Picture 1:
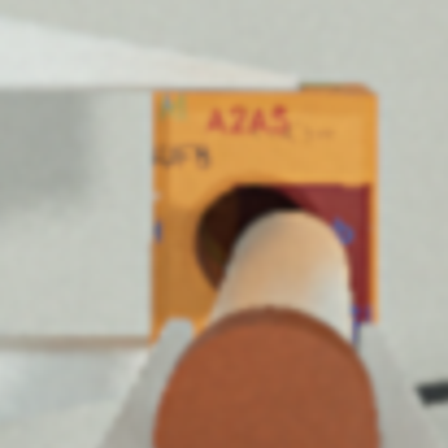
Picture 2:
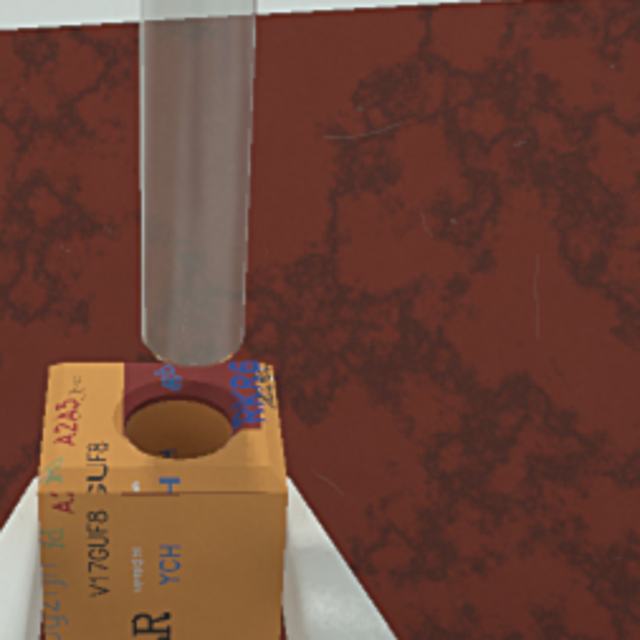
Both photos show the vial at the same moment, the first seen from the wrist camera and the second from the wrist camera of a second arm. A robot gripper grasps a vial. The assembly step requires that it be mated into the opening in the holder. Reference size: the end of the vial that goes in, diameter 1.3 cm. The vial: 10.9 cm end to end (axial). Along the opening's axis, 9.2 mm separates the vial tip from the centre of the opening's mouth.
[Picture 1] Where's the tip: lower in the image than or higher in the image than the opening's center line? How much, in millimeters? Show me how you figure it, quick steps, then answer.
Tip at [289, 269], opening at [253, 244]
Gap along the axis ≈ 9.2 mm
Pushed straight in, it lands at [288, 260]
Its miss has a component of 16.1 px down in the image
Scale that way ≈ 8.61 px/mm
Offset = 16.1 / 8.61 = 1.9 mm
So: Lower, 1.9 mm
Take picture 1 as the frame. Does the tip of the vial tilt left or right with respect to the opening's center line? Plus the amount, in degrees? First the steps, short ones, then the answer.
Tip at [289, 269]
50 mm back along its center line: [281, 326]
If it were straight, that would be at [295, 325]
The difference has a component of 13.4 px left
At about 10.83 px/mm, that's 13.4 / 10.83 = 1.2 mm
Its back end leans asin(1.2 / 50) = 1° that way, so its tip points right
So: Right, 1°
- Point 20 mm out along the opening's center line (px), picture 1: [252, 262]
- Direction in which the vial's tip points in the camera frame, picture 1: [0.04, 0.03, 1.00]
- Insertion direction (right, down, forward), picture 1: [0.02, 0.03, 1.00]
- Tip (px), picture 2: [192, 340]
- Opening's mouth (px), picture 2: [178, 417]
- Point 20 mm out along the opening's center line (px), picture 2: [179, 286]
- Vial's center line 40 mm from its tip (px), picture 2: [197, 54]
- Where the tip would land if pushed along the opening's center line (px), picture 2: [191, 398]
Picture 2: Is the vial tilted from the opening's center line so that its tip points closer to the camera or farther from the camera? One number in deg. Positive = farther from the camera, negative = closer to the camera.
1
